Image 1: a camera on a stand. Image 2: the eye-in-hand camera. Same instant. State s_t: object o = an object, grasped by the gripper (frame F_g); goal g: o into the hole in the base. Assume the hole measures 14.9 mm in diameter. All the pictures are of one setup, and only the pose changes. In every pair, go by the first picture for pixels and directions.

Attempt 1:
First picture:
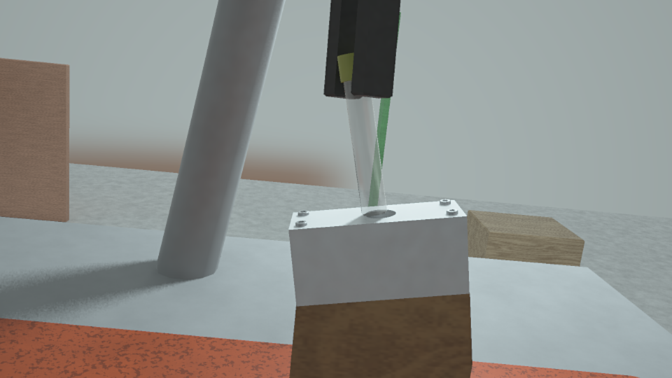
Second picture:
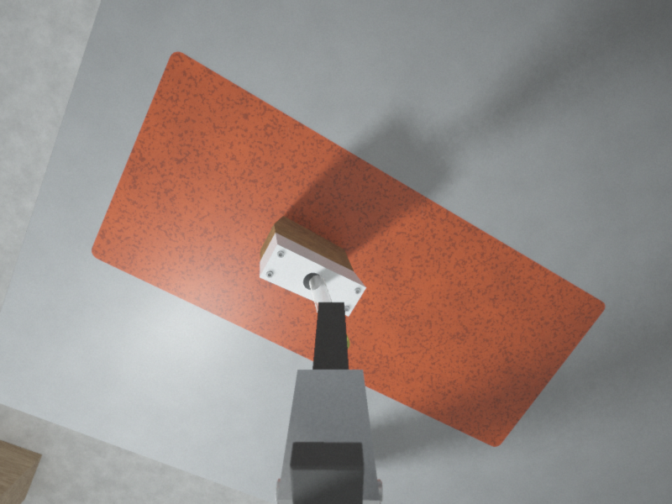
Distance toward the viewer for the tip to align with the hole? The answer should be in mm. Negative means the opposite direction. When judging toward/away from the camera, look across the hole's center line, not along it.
-2
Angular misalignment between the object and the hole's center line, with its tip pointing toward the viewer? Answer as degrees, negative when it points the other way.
+6
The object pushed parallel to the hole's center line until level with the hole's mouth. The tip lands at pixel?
[374, 215]

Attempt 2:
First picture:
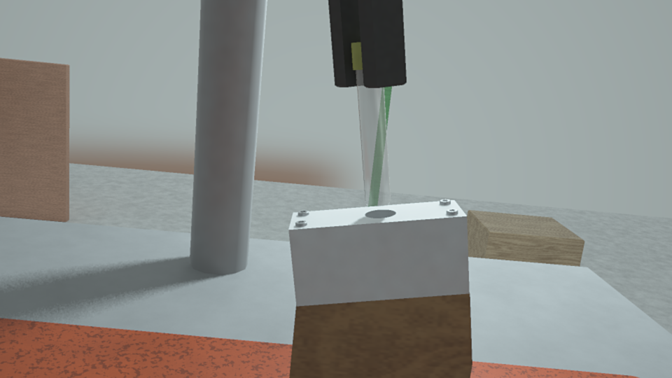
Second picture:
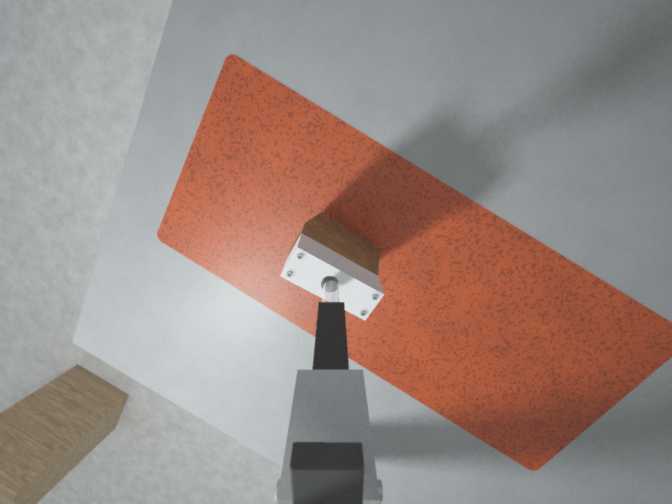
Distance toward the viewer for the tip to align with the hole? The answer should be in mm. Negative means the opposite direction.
-1
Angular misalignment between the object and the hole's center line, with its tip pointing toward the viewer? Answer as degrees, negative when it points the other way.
0
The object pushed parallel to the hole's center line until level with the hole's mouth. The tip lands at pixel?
[378, 214]

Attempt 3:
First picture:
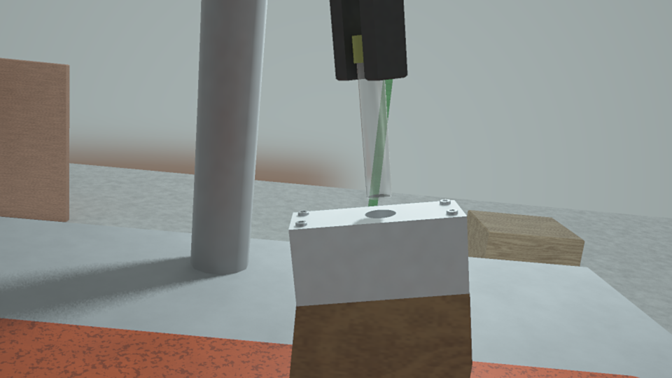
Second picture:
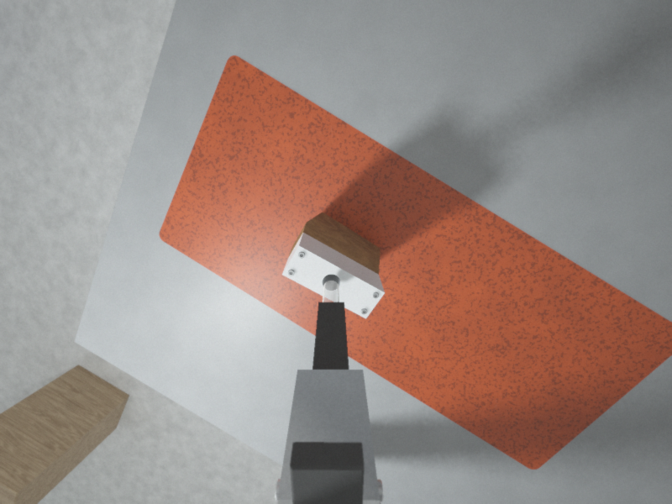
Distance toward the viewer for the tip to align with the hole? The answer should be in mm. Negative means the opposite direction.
0
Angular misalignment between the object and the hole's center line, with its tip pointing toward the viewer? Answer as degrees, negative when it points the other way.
0
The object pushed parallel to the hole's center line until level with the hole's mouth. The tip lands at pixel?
[380, 213]
